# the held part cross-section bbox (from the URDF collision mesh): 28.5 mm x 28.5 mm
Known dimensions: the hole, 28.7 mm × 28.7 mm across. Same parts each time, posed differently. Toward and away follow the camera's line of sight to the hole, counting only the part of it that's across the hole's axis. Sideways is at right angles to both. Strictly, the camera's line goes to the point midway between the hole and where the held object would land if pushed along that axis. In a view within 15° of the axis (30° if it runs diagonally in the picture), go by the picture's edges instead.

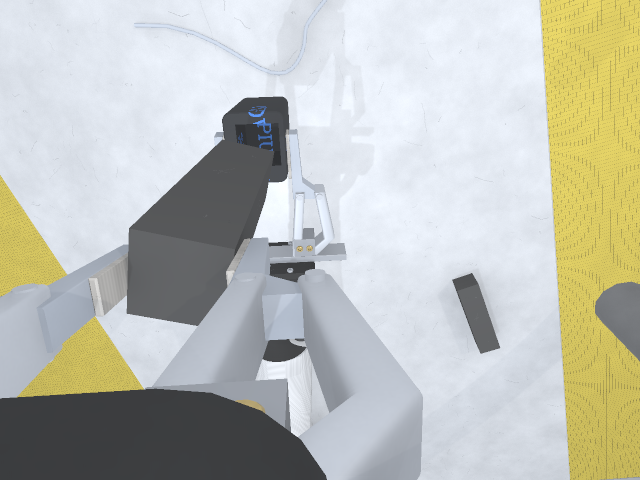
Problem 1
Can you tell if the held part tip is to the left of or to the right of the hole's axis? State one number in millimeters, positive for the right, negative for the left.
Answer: -2.9

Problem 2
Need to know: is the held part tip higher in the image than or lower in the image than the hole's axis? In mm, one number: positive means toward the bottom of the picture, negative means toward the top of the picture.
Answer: 2.1

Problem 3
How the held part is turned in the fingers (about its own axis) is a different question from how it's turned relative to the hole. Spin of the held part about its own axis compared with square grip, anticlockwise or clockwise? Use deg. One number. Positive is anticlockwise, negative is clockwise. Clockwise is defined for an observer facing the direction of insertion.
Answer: -15

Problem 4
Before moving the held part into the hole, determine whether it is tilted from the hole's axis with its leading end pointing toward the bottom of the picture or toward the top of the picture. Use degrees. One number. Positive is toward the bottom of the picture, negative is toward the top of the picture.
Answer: 0

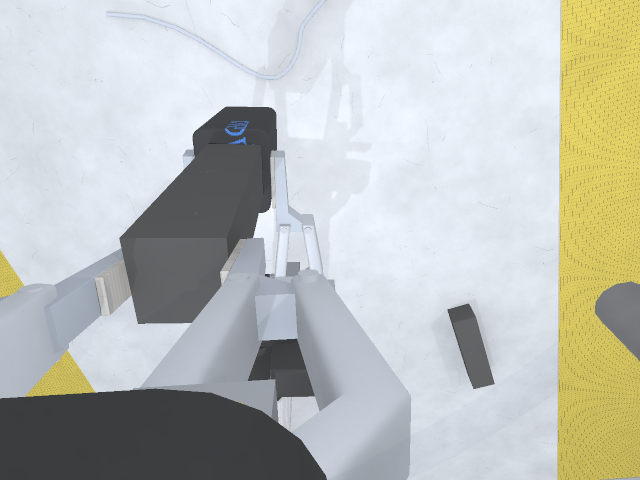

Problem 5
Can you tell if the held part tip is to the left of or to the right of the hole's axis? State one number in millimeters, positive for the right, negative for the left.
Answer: 0.0

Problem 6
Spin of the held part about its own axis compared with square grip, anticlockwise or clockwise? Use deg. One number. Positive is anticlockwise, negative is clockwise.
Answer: -3

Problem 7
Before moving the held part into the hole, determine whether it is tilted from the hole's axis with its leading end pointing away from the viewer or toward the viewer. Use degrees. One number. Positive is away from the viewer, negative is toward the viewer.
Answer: 0

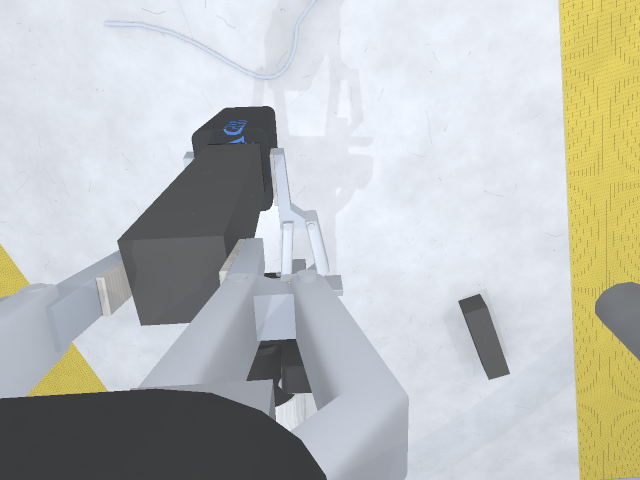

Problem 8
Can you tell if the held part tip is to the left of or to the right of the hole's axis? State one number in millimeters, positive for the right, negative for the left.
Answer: 0.0

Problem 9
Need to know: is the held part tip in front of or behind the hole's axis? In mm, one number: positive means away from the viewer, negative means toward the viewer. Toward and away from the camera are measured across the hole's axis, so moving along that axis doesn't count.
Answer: 0.0

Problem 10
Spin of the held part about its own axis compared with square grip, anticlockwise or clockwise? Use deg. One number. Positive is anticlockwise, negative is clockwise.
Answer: 0

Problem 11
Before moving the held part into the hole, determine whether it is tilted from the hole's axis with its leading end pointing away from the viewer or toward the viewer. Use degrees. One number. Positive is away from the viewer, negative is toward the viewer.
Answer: 0

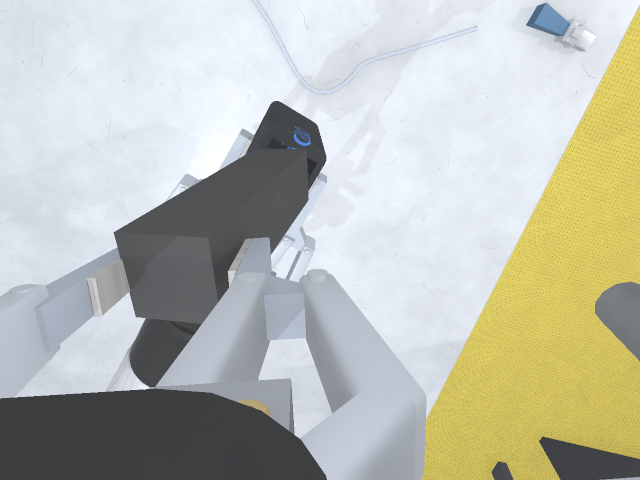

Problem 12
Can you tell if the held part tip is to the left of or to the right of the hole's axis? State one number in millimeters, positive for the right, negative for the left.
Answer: 0.1

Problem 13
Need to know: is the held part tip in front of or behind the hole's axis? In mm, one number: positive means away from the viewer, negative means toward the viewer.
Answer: 0.0

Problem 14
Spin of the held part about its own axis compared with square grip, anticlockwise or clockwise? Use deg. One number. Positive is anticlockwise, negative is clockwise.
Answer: 0

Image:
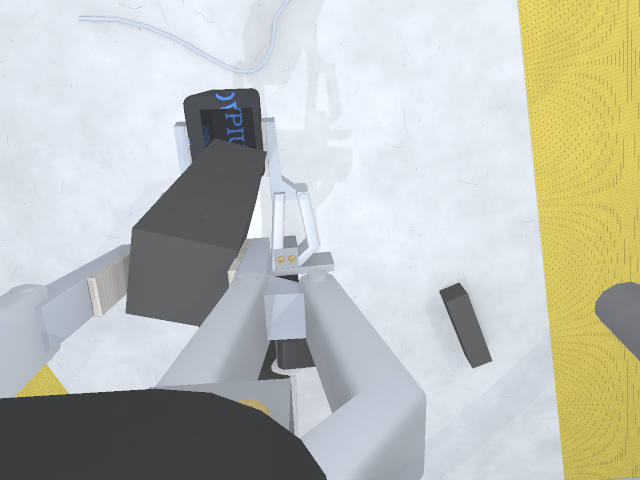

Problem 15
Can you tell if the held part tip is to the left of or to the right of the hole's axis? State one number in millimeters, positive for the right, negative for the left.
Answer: 3.3

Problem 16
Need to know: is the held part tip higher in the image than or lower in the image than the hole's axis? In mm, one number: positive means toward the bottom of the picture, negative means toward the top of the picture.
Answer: 17.4

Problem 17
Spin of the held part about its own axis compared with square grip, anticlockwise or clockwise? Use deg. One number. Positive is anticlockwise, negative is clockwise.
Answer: -17

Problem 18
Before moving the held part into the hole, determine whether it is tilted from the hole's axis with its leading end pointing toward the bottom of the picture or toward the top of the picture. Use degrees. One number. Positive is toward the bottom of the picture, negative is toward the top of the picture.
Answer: -3

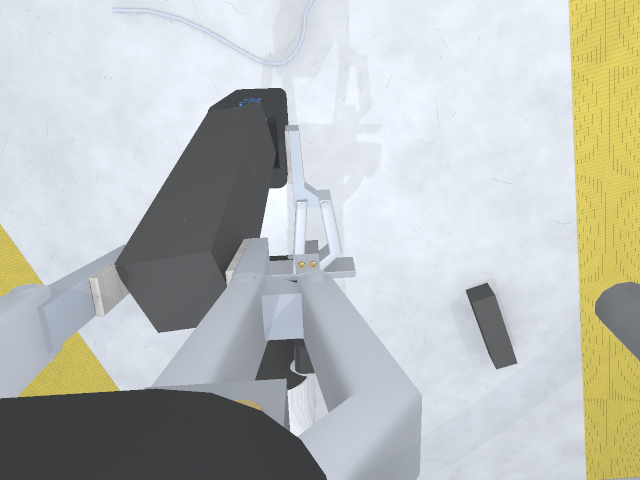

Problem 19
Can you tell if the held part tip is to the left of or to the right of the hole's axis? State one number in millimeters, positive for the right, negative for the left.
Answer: -3.4

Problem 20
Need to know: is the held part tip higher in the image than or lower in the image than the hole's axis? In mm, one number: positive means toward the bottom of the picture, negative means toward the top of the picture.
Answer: -8.1

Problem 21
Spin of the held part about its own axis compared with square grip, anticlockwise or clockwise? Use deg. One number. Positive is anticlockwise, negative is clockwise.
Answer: 10

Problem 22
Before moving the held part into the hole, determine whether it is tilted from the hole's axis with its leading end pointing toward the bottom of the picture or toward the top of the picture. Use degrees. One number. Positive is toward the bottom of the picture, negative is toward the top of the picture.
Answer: -12
